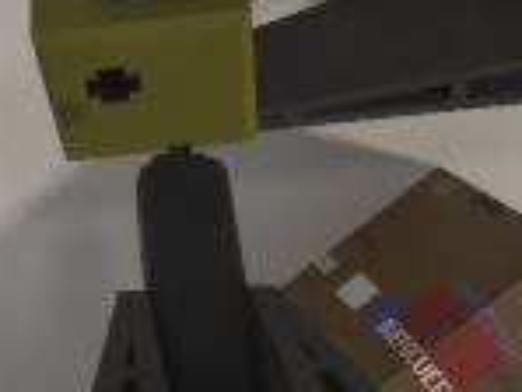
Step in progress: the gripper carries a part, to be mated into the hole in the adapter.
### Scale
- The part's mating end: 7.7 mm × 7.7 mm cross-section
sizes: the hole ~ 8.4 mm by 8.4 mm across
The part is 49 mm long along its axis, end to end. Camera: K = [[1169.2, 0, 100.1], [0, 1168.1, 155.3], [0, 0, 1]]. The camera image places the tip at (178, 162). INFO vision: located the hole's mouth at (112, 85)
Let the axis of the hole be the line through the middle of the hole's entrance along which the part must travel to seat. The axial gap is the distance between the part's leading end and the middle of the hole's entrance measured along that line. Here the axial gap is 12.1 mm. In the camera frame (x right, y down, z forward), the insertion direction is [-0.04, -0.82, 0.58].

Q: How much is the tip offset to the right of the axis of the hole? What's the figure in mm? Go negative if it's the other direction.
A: +9

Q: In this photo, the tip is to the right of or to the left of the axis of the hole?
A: Right

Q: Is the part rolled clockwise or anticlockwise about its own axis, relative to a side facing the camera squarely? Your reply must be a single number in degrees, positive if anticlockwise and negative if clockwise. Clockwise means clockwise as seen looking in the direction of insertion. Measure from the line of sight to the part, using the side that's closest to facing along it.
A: -7

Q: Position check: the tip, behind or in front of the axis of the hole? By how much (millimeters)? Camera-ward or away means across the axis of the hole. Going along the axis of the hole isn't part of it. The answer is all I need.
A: 4 mm behind

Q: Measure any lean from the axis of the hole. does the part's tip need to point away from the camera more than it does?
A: no

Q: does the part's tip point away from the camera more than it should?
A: yes

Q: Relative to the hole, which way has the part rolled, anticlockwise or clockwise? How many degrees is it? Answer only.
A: 8° clockwise

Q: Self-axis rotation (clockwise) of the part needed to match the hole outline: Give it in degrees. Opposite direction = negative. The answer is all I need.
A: -8

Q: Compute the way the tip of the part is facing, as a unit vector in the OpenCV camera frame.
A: [-0.04, -0.71, 0.70]

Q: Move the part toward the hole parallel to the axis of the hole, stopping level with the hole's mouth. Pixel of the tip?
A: (172, 97)

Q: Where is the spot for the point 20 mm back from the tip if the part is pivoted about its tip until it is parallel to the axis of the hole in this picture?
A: (189, 280)
